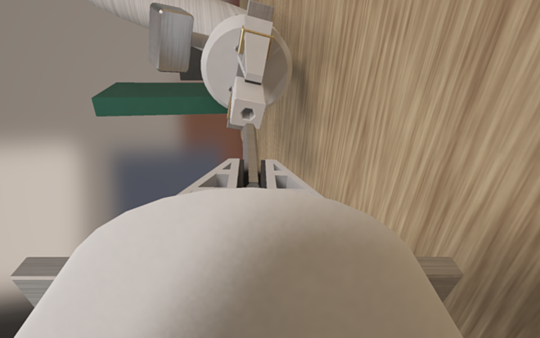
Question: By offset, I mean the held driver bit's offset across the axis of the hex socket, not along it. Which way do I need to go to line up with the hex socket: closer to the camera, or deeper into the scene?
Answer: Deeper into the scene.

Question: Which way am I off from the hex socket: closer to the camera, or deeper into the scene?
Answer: Closer to the camera.

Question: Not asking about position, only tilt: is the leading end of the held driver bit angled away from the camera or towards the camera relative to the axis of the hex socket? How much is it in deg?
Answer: Away, 0.1°

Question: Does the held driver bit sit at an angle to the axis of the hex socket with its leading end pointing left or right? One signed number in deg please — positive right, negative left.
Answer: -0.5

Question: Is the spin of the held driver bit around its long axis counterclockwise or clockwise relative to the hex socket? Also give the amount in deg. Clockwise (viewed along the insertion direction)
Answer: Counterclockwise, 5.6°

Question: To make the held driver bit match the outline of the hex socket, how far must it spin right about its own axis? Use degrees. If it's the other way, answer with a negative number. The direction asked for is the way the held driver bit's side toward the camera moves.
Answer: 5.6
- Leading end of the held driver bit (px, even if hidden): [249, 128]
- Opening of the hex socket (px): [247, 114]
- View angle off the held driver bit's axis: 30.4°
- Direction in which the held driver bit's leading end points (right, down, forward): [-0.09, -0.63, 0.78]
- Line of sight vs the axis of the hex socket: 27.6°
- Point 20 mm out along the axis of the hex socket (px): [248, 131]
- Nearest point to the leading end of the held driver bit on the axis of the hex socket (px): [248, 131]
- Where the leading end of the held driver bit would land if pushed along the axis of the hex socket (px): [248, 111]
